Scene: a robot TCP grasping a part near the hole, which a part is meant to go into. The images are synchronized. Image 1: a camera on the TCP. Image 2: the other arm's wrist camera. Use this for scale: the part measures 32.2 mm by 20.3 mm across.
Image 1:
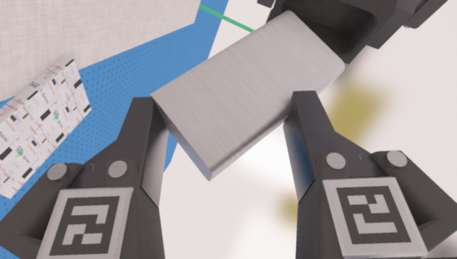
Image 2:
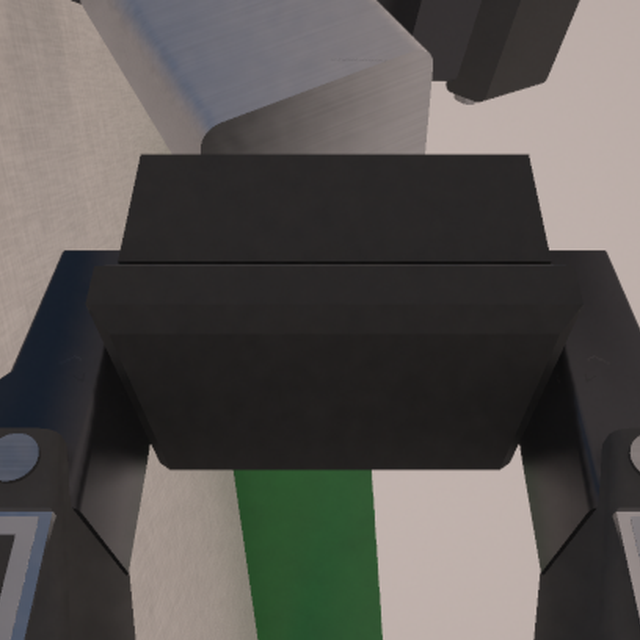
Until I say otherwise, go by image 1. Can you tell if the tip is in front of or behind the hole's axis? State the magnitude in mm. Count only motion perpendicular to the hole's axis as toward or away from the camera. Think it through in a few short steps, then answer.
Tip at (305, 52), hole at (320, 24)
Gap along the axis ≈ 13.6 mm
Pushed straight in, it lands at (313, 29)
Its miss has a component of 6.0 px away from the viewer
Scale that way ≈ 1.99 px/mm
Offset = 6.0 / 1.99 = 3.0 mm
Answer: 3.0 mm behind

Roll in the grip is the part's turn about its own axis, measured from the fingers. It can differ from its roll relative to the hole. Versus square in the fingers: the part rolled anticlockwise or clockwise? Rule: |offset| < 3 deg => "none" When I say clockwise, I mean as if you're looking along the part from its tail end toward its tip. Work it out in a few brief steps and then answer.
Across its tip, its midline runs from (278, 25) to (333, 81)
Square in the fingers, that would run from (276, 32) to (337, 75)
So it's rolled about 12° clockwise
Answer: Clockwise

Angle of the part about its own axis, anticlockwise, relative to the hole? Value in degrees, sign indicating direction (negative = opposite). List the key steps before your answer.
Across its tip, its midline runs from (278, 25) to (333, 81)
Matched to the hole, that would run from (278, 27) to (334, 80)
So it's rolled about 2° clockwise
Answer: -2

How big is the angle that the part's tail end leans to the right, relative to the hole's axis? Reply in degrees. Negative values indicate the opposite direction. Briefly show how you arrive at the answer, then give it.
Tip at (305, 52)
50 mm back along its center line: (208, 121)
If it were straight, that would be at (265, 163)
The difference has a component of 67.6 px to the left
At about 2.91 px/mm, that's 67.6 / 2.91 = 23.2 mm
Its tail end leans asin(23.2 / 50) = 28° that way, so its tip points to the right
Answer: -28

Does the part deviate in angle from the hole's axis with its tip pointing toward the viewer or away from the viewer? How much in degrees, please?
5 deg away

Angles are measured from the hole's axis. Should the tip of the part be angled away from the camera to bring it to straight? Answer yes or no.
no

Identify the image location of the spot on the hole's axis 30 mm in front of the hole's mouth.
(300, 80)

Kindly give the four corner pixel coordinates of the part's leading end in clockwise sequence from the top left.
(287, 6), (348, 66), (321, 93), (271, 41)

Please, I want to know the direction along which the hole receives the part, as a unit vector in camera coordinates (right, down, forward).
[0.38, -0.85, 0.37]

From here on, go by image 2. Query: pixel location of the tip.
(324, 152)

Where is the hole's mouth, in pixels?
(334, 246)

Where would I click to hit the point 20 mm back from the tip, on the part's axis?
(260, 69)

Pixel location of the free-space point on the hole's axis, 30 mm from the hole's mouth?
(335, 94)

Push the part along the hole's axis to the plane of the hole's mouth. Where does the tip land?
(323, 227)
